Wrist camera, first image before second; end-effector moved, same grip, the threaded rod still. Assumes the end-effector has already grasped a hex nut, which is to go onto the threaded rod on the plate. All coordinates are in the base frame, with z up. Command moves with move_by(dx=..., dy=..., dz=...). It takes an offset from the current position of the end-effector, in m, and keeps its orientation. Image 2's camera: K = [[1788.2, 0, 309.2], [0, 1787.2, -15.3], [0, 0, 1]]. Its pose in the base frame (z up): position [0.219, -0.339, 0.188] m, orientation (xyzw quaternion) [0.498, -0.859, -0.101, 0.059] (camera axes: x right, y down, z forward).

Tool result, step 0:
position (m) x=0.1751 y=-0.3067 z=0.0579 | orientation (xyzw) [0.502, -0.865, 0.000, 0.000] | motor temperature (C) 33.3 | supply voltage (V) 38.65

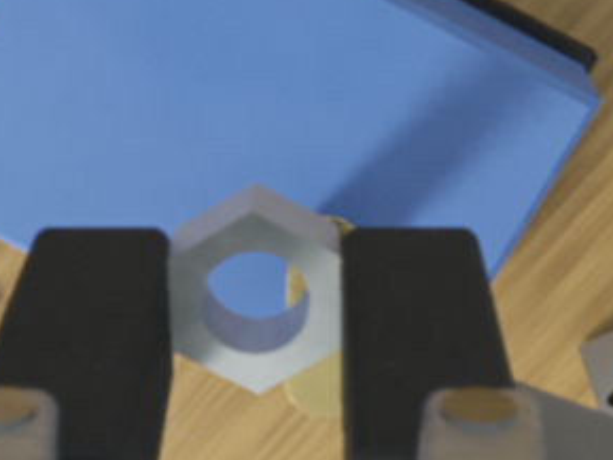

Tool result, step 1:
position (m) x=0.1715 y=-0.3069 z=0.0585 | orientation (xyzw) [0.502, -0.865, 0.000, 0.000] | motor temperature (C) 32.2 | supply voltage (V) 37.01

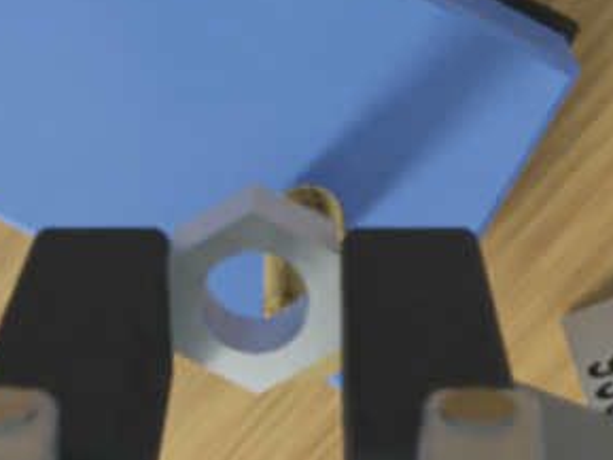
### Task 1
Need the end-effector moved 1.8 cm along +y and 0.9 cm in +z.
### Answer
move_by(dx=0.0000, dy=0.0180, dz=0.0090)

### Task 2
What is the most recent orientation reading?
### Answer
[0.502, -0.865, 0.000, 0.000]

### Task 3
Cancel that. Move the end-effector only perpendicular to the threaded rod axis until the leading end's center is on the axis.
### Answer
move_by(dx=-0.0107, dy=0.0017, dz=0.0000)
